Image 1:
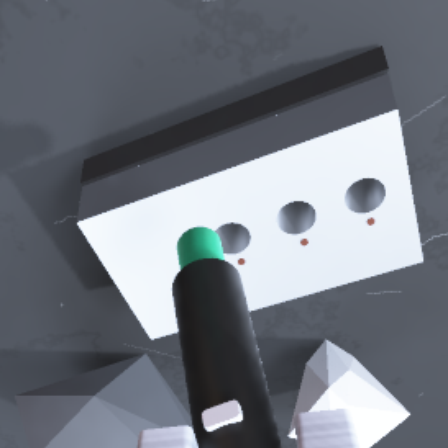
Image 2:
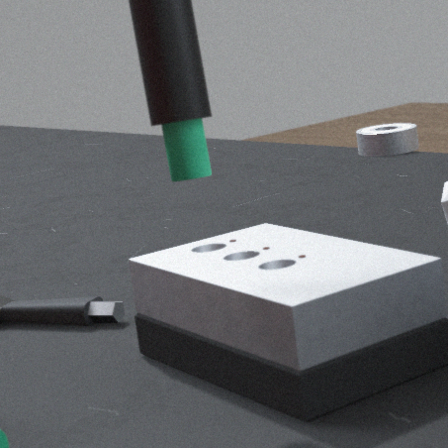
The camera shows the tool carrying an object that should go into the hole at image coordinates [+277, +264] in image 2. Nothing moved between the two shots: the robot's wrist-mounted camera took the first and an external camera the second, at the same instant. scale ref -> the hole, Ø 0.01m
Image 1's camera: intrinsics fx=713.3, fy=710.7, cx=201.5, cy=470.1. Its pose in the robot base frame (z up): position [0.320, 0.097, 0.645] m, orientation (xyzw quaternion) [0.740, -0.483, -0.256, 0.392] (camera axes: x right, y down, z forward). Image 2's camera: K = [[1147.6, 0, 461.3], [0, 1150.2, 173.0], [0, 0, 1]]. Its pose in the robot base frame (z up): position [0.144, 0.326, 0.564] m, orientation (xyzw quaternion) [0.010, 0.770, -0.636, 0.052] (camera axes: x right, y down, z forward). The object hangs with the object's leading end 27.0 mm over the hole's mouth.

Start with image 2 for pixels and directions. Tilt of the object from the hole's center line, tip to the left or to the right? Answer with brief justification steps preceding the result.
Tip at (191, 178)
30 mm back along its center line: (169, 55)
If it were straight, that would be at (174, 54)
The difference has a component of 5.4 px to the left
At about 4.31 px/mm, that's 5.4 / 4.31 = 1.3 mm
Its tail end leans asin(1.3 / 30) = 2° that way, so its tip points to the right
So: Right

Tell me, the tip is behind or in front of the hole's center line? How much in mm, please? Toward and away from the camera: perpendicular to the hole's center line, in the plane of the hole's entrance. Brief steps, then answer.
Image 2: tip at (191, 178), hole at (277, 264)
Image 1: tip at (198, 244), hole at (231, 238)
Let g be the gap along the axis, d the offset away from image 2's camera, and s the offset to the right in image 2
s ≈ -18.0 mm
In image 2 it looks 23.3 mm out along the axis: 0.97 g + 0.24 d + 0.01 s = 23.3
In image 1 it looks -7.2 mm across the axis (right is positive): 0.98 d - 0.21 s = -7.2
Solving: g = 27.0 mm, d = -11.2 mm
So: In front, 11.2 mm

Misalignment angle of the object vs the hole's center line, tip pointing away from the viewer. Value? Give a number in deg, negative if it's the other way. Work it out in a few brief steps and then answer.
If it were straight, the object would be seen about 81° from end-on
It's seen about 88° from end-on
Its tail end leans 88 - 81 = 7° away from the viewer, so its tip points toward the viewer
So: -7
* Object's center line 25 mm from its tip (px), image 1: (214, 323)
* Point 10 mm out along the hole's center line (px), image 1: (232, 264)
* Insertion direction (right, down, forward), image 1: [0.00, -0.83, 0.56]
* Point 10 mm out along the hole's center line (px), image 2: (272, 226)
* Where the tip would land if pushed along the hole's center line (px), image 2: (206, 285)
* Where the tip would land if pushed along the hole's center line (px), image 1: (198, 171)

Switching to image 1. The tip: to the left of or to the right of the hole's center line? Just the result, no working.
Left

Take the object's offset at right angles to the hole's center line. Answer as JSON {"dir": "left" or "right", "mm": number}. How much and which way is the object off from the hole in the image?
{"dir": "left", "mm": 7.9}
